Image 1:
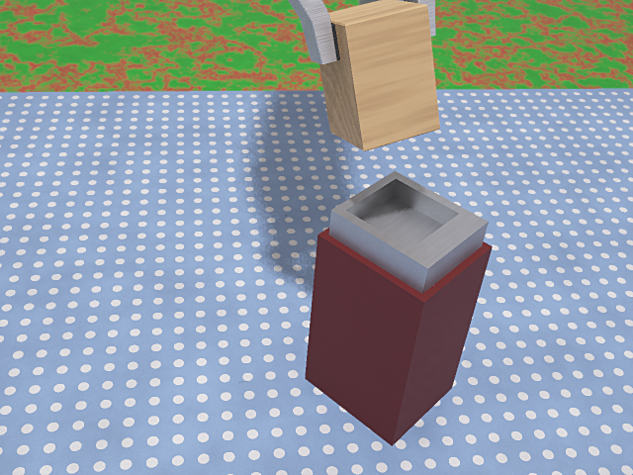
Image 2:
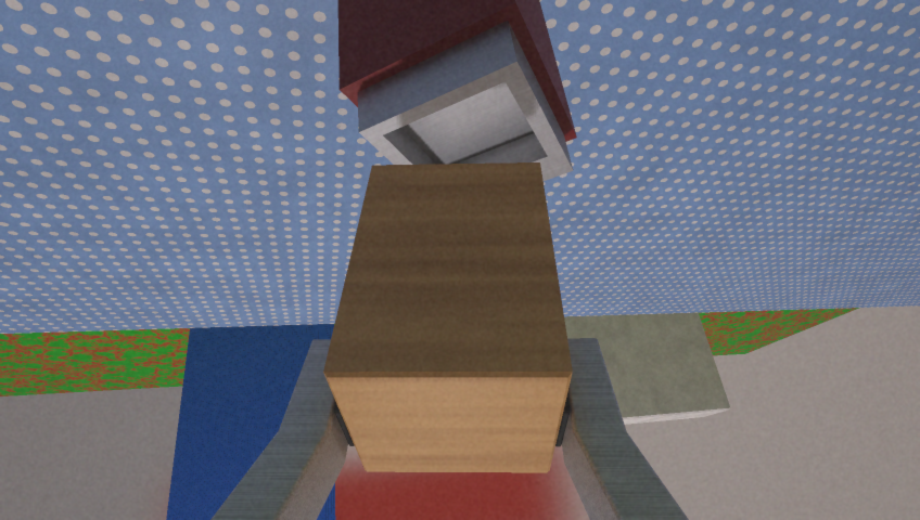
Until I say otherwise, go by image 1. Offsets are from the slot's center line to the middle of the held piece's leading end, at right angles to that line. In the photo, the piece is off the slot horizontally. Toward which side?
The left side
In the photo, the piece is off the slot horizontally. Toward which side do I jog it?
The right side
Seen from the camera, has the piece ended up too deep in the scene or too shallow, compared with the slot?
Too deep
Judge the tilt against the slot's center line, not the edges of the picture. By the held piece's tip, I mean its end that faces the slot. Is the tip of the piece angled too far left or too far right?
Too far right
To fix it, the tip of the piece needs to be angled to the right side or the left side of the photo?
It needs to be angled to the left side.
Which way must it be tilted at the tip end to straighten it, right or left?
left
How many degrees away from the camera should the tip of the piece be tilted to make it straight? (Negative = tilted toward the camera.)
12°
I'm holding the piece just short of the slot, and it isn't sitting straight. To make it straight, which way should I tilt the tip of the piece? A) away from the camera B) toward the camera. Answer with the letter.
A
